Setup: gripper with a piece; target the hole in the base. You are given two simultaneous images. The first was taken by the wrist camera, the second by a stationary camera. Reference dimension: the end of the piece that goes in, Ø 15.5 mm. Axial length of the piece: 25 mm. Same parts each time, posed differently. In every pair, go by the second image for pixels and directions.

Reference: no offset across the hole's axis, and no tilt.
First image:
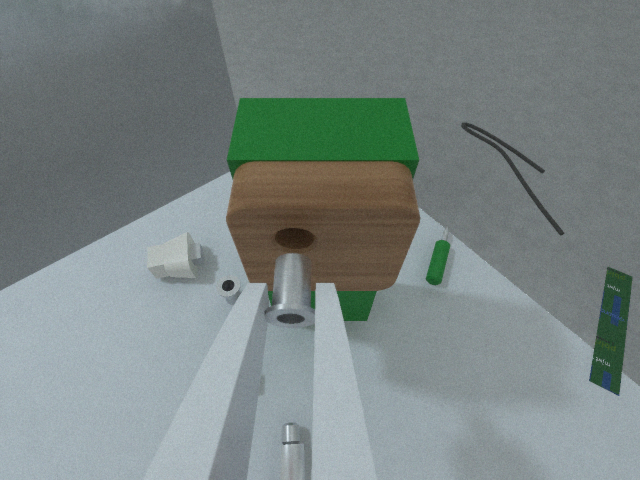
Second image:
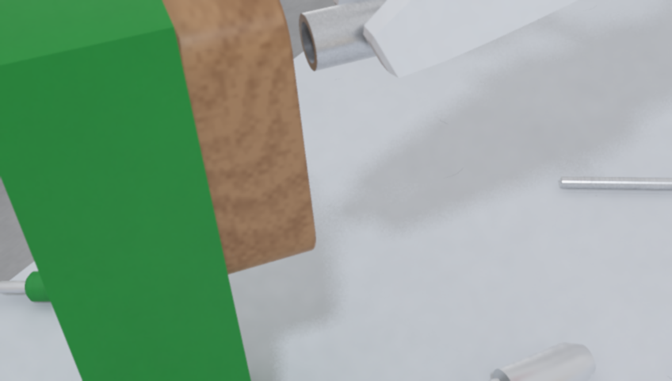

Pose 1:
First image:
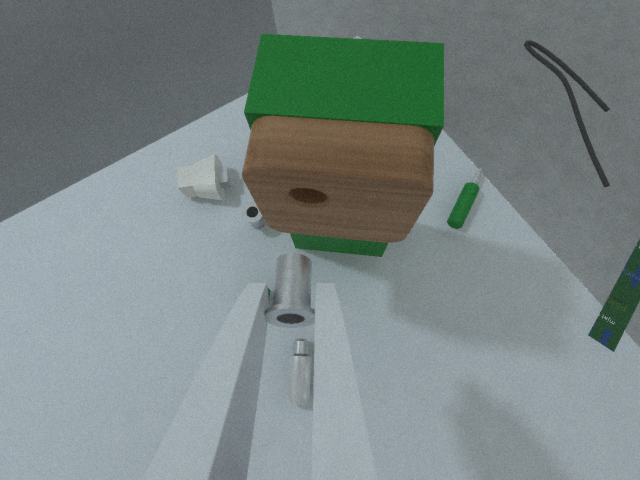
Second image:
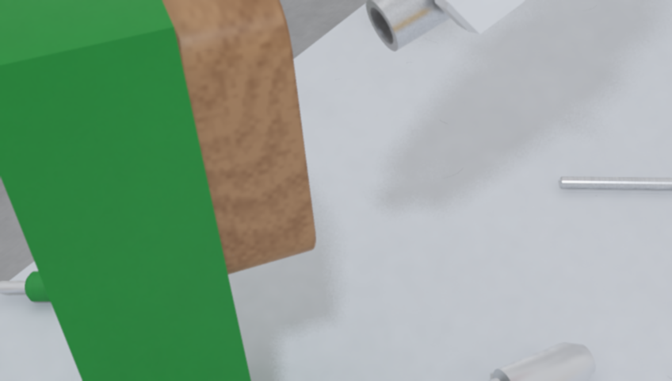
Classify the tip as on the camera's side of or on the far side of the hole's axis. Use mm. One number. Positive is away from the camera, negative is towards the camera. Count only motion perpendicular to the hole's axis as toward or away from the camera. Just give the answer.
-2.3
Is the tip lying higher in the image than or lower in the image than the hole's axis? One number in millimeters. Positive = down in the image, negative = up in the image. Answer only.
0.2
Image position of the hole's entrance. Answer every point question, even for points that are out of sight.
(268, 51)
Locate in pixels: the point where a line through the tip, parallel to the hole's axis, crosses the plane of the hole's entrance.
(270, 51)

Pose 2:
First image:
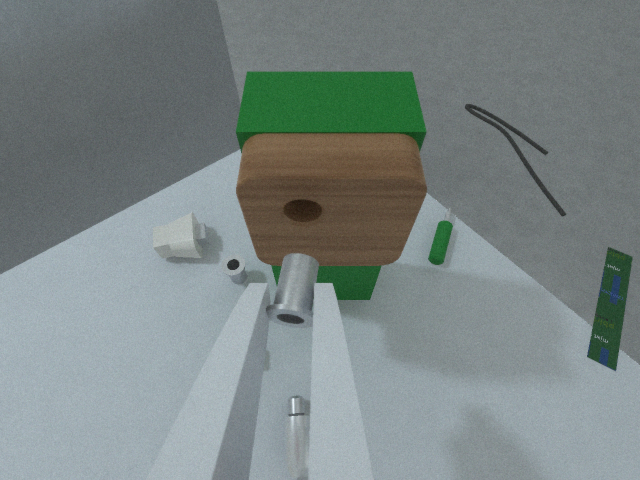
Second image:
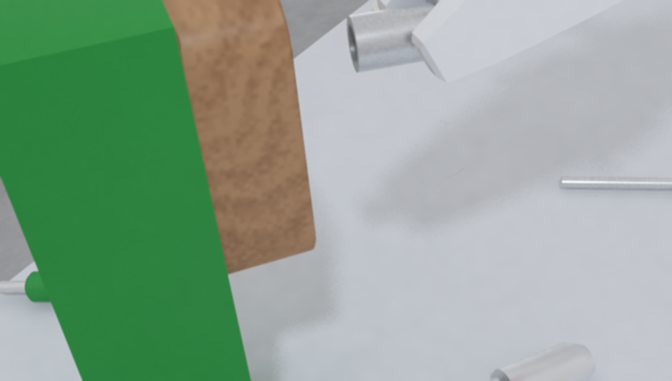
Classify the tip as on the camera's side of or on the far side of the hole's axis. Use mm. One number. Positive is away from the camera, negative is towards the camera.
1.4
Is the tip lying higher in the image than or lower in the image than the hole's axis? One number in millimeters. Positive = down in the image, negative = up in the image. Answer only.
3.2
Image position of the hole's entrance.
(268, 51)
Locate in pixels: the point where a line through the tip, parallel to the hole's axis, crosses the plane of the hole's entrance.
(270, 63)
